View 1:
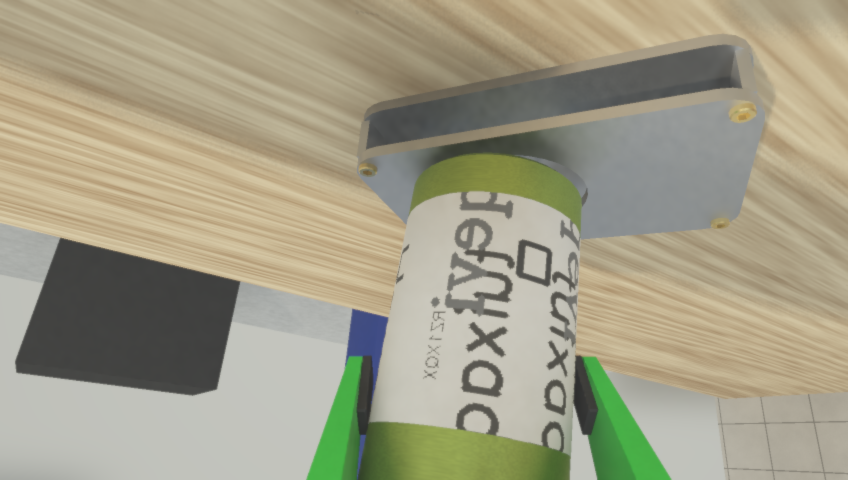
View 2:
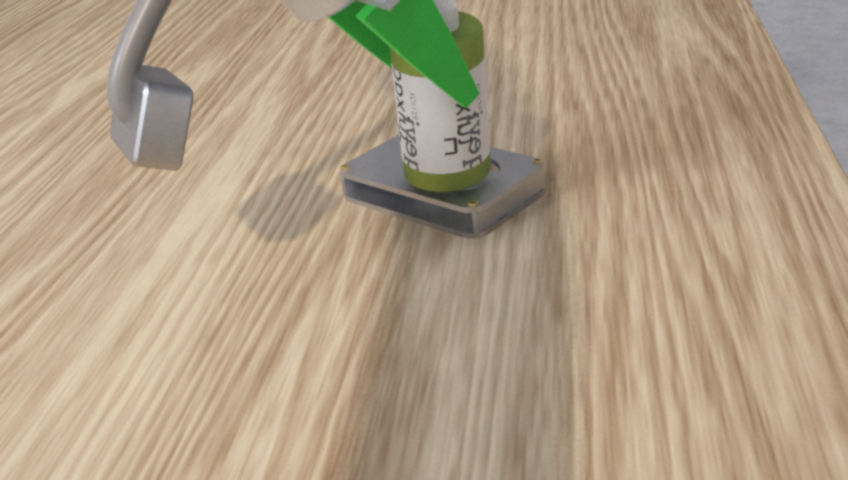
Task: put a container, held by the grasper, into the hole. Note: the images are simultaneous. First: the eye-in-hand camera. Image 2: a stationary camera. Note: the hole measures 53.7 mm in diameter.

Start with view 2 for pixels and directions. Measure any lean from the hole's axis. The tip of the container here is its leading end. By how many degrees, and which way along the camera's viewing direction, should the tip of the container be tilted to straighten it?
5.2° toward the camera
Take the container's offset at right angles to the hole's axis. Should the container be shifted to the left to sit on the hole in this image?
No
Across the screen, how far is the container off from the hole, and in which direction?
5.6 mm to the left
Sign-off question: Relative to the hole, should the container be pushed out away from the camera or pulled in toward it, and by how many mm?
Out away from the camera, 6.9 mm
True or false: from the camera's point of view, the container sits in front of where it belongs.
True
